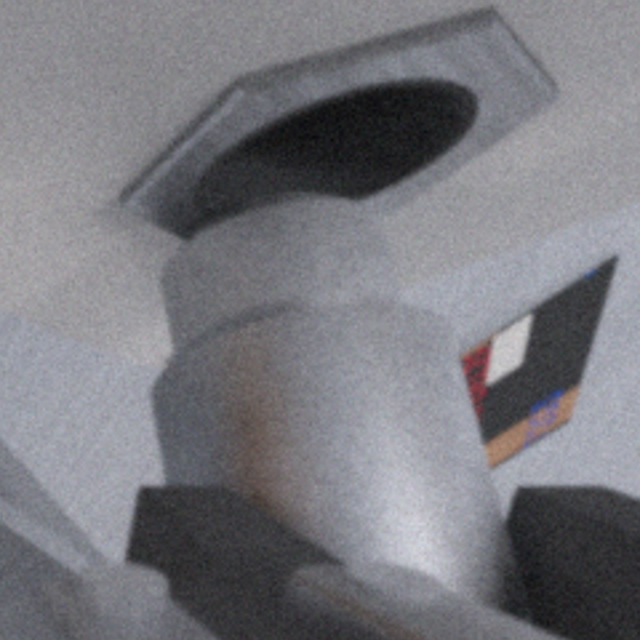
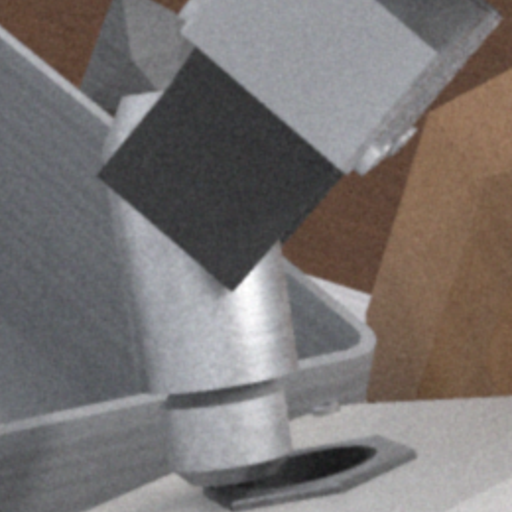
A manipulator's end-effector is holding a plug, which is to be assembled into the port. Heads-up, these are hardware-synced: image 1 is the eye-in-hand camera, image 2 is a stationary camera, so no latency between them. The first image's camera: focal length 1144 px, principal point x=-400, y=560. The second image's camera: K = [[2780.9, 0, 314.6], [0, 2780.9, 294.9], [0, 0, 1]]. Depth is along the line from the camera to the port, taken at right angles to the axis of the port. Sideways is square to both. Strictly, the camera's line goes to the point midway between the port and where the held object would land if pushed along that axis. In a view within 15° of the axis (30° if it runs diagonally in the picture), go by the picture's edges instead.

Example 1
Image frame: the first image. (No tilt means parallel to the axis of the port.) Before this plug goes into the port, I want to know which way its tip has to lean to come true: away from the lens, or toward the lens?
Toward the lens

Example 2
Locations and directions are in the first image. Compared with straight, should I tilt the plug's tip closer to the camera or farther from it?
Closer to the camera.

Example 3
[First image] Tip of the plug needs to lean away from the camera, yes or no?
No

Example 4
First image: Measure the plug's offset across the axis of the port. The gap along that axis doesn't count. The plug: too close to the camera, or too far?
Too far

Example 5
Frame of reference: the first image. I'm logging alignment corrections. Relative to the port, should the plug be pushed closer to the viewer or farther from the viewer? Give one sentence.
It should be pushed closer to the viewer.

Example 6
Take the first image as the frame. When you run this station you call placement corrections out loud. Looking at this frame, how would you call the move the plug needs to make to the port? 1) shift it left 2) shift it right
2
